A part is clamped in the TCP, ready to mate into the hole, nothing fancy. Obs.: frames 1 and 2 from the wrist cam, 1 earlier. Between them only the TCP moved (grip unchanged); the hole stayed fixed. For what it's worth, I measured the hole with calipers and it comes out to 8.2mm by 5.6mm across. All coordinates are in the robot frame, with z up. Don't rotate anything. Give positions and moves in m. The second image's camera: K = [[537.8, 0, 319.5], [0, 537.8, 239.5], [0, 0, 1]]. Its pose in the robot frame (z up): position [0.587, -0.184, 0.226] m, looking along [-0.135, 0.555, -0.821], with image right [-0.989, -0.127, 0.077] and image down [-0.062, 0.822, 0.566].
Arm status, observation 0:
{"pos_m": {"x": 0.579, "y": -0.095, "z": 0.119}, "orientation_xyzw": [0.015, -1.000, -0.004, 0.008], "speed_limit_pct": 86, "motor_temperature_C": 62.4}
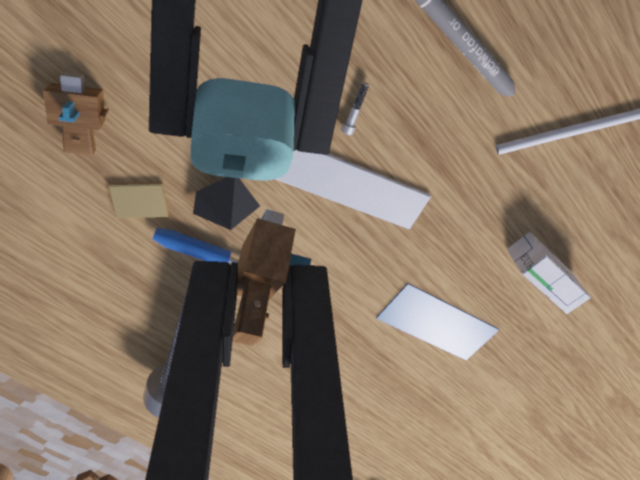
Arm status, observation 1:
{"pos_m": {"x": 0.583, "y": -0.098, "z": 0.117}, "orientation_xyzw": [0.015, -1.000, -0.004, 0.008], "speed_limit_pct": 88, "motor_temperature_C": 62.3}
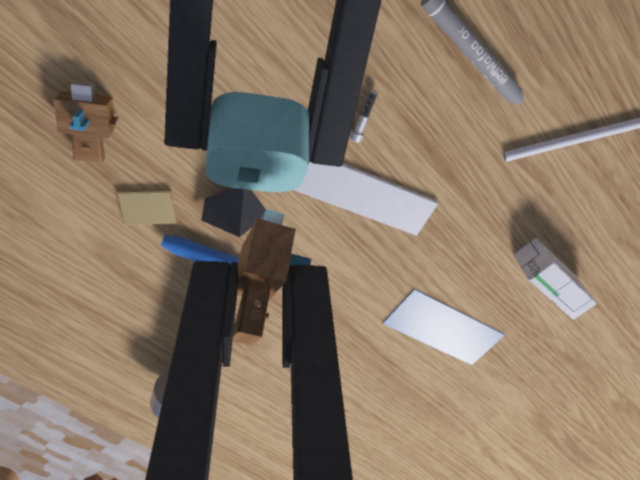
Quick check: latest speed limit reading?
88%
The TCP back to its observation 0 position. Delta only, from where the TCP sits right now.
{"x": -0.004, "y": 0.003, "z": 0.002}
